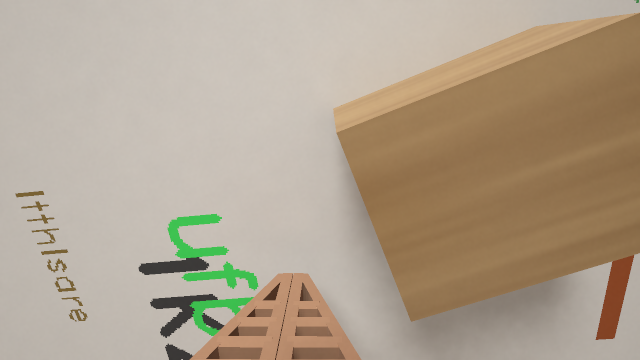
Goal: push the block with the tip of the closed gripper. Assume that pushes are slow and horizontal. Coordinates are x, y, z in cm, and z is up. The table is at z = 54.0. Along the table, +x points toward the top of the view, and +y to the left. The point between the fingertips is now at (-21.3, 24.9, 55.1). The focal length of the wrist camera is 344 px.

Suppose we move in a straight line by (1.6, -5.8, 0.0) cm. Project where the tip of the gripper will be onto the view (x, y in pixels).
(494, 239)

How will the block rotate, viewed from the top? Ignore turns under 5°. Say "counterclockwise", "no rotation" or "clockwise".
counterclockwise
